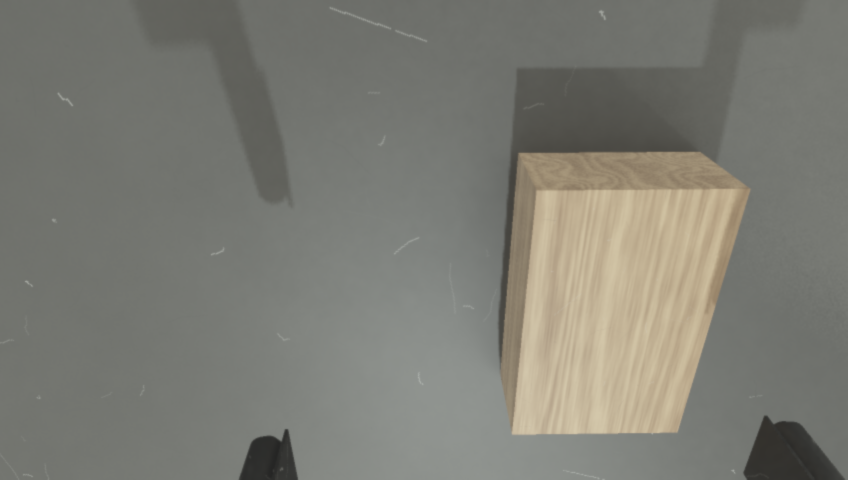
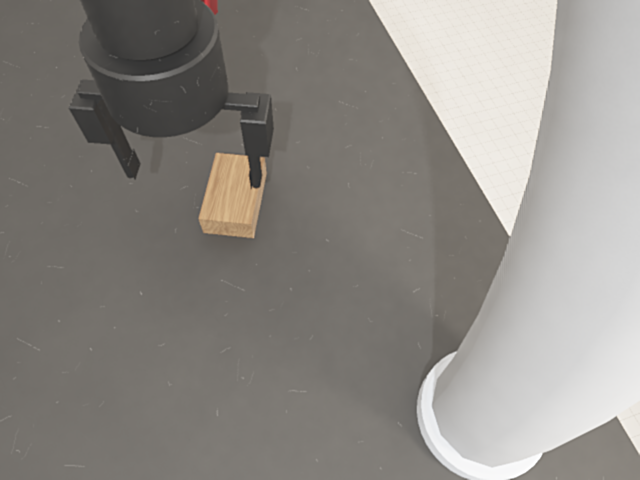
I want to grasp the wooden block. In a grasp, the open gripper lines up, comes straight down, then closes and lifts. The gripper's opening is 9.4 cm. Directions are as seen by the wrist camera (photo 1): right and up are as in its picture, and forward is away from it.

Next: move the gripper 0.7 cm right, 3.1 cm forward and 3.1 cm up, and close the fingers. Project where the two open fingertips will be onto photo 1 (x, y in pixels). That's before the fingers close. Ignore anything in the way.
[348, 292] and [707, 282]

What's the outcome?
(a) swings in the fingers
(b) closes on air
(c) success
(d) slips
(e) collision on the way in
c

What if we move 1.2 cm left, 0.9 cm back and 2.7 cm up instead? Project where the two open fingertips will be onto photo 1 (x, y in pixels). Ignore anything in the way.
[217, 334] and [715, 320]

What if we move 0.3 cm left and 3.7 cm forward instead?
[314, 403] and [658, 394]

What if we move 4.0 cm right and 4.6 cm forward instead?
[472, 395] and [798, 386]
